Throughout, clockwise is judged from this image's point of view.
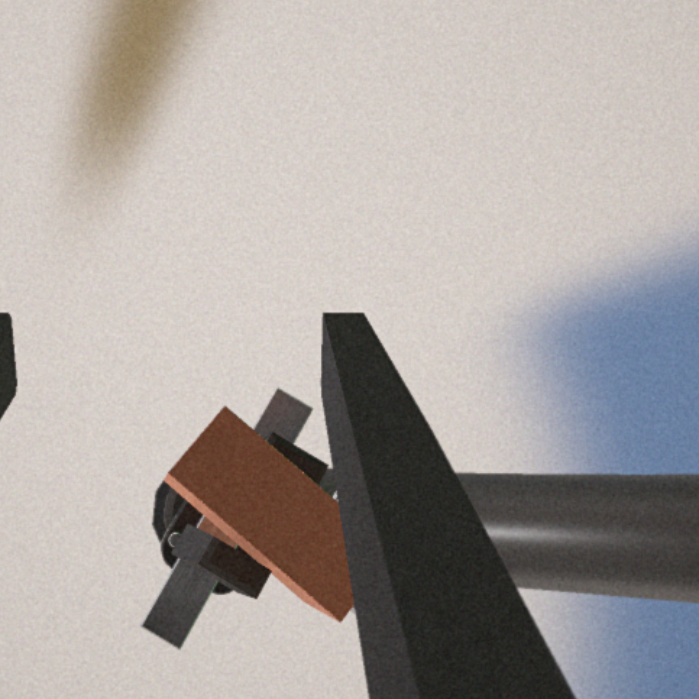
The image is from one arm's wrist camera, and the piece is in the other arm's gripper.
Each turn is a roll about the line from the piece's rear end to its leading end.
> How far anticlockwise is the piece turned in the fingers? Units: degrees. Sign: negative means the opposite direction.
-10
